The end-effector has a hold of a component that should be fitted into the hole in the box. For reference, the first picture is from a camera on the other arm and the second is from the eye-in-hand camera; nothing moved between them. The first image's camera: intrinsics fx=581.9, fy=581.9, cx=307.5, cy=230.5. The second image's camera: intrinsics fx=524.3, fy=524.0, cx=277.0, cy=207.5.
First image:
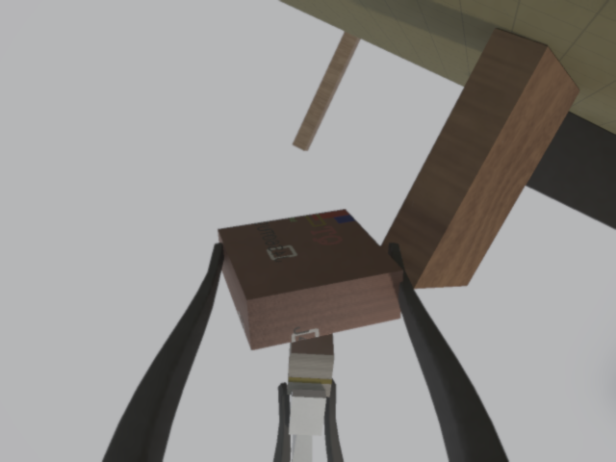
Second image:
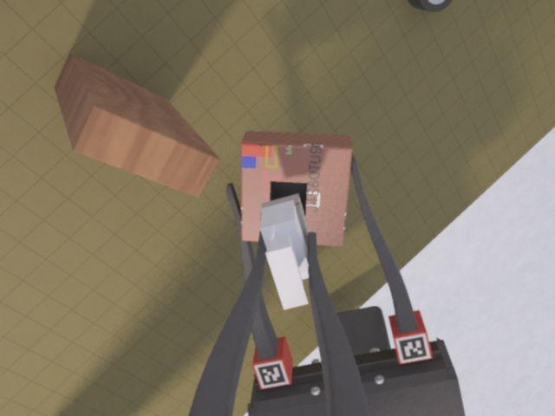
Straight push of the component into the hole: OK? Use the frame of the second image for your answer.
No. Tilt the component's rear end 4° left and 6° away from the camera, pivoting on its leading end. Roll it 18° clockwise, as seen from its rear end. Shift the component 3 mm away from the camera. Then push it straight in.
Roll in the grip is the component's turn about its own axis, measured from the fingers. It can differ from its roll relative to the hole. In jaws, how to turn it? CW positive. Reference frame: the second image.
+18°
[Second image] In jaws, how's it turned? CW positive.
-18°
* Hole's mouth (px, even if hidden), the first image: (312, 294)
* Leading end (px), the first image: (312, 340)
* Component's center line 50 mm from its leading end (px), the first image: (303, 434)
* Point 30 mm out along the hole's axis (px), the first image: (314, 364)
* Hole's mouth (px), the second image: (288, 198)
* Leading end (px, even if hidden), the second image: (285, 214)
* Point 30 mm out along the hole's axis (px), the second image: (283, 230)
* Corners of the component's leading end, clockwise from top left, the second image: (262, 203), (297, 193), (306, 226), (272, 235)
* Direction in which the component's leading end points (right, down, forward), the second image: [0.00, -0.36, 0.93]
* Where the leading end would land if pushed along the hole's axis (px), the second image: (288, 193)
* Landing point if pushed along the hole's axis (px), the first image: (310, 290)
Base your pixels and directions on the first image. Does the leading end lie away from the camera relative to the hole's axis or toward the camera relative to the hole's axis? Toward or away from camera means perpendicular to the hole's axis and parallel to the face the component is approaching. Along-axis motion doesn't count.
Away
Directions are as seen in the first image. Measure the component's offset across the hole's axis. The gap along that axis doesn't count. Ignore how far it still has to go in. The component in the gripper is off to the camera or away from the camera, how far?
Away from the camera, 3 mm.
